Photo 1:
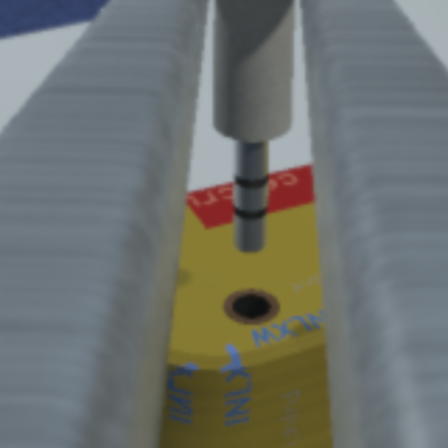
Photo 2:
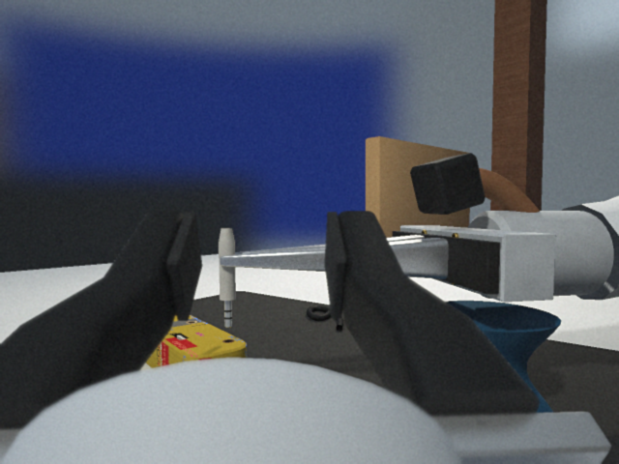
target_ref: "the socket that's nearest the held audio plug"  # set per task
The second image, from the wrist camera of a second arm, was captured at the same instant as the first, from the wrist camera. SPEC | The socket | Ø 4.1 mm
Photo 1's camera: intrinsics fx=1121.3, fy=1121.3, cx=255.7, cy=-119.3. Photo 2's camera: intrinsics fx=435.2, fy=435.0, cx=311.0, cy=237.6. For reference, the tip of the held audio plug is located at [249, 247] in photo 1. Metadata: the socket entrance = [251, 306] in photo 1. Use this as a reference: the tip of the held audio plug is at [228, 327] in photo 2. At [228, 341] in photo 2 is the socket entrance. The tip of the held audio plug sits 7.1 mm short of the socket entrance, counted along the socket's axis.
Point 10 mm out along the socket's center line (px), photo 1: [253, 221]
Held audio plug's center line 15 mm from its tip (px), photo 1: [252, 113]
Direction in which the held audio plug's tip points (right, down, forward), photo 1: [-0.02, 0.96, 0.26]
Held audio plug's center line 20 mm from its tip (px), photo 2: [227, 286]
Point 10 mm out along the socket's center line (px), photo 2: [228, 321]
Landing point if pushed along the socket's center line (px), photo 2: [228, 341]
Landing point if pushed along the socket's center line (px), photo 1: [248, 306]
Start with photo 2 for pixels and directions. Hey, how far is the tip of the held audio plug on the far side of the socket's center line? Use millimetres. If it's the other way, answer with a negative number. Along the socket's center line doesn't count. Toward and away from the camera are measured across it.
-0.3
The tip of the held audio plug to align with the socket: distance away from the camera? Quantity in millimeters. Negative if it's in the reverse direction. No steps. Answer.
0.3
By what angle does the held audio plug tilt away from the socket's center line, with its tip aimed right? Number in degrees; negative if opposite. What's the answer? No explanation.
0.0
